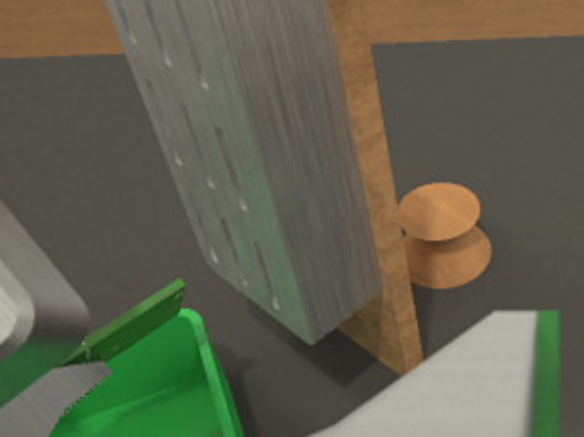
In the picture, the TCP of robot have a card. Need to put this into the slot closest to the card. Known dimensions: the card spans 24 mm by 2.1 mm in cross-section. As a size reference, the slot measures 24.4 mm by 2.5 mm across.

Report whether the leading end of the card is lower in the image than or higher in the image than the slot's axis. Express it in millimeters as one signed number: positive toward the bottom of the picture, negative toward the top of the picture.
+1.4
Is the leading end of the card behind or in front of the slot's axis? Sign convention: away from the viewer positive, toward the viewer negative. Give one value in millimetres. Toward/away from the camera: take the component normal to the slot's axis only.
+3.5
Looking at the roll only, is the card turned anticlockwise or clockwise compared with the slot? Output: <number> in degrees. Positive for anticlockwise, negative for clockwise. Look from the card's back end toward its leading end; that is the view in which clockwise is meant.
-31
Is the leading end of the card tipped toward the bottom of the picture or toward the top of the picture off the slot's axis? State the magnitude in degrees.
down, 1 deg
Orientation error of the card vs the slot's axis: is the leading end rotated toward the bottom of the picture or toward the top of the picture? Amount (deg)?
down, 1 deg
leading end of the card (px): (180, 296)
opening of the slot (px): (234, 252)
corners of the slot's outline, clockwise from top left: (218, 215), (225, 220), (248, 287), (242, 282)
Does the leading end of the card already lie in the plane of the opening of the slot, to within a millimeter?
no
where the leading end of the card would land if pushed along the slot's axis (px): (234, 259)
